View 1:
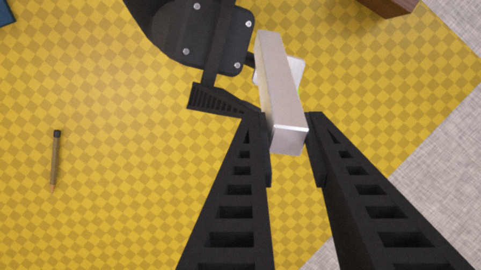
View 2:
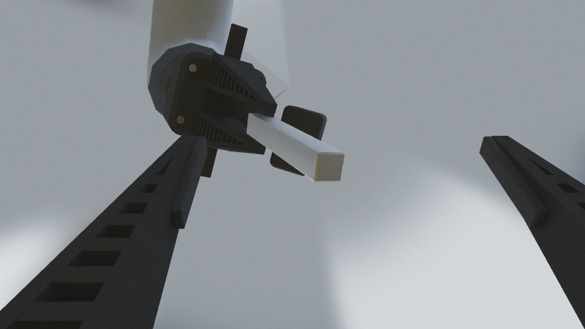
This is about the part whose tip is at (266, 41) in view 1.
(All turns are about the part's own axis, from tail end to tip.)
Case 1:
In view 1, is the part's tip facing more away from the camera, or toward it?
away
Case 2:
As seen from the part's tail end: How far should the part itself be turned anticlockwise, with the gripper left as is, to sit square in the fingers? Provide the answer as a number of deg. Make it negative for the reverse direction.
10
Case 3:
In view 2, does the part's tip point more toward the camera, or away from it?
toward
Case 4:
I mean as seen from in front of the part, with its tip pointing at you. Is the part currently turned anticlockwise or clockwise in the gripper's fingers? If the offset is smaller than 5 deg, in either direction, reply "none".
anticlockwise
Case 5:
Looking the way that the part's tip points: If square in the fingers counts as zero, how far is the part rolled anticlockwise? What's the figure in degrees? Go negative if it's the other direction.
-10
